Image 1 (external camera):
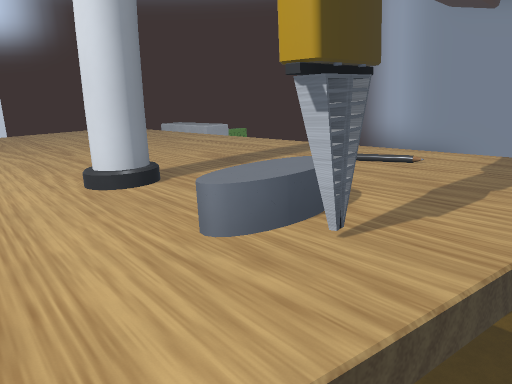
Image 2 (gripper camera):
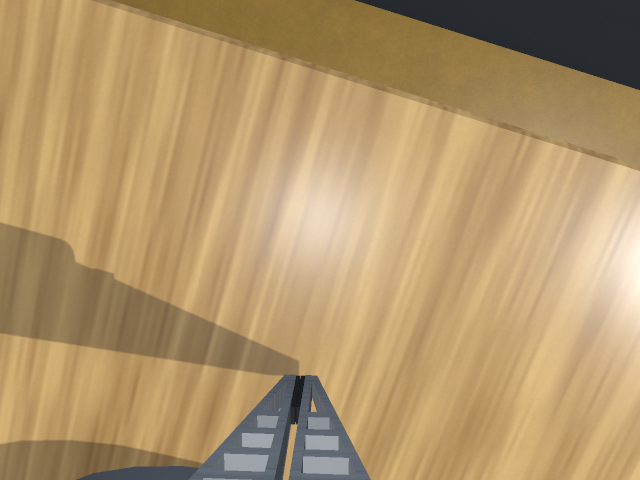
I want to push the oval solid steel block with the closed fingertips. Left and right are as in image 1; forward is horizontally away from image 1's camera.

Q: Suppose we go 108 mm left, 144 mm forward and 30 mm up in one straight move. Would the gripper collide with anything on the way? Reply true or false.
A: true
